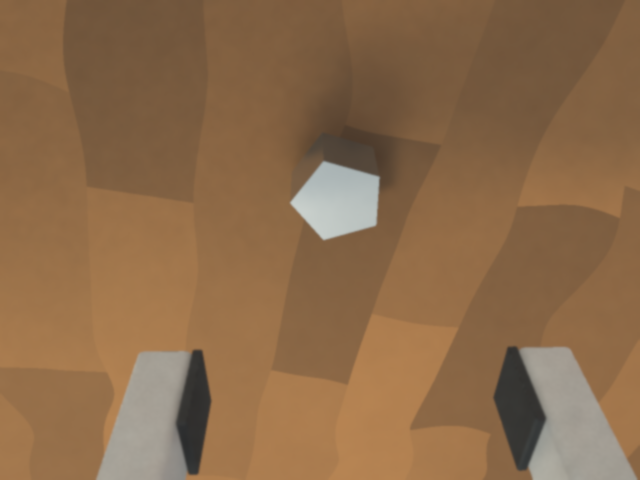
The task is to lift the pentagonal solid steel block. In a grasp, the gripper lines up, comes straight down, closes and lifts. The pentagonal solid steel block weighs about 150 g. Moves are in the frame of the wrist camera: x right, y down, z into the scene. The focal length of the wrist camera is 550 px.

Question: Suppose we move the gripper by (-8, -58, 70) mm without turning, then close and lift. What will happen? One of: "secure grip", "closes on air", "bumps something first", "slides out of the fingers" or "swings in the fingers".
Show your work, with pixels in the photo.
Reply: Open fingertips: (223, 178) and (418, 176)
Their height above the table: 15 mm
Way in: clear.
The fingers overlap it by 10 mm from their tips.
Width at the pads: 32 mm
Once gripped, the pads press on it head-on.
Weight: about 150 g
Center of mass: (337, 186), 5 mm horizontally from the middle of where it's gripped
The pads can hold that.
Answer: secure grip

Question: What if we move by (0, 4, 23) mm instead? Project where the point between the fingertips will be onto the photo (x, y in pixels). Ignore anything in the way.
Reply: (349, 369)

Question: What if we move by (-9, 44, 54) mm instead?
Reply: (320, 459)

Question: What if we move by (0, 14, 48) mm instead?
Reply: (345, 380)

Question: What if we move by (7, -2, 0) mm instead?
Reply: (382, 364)
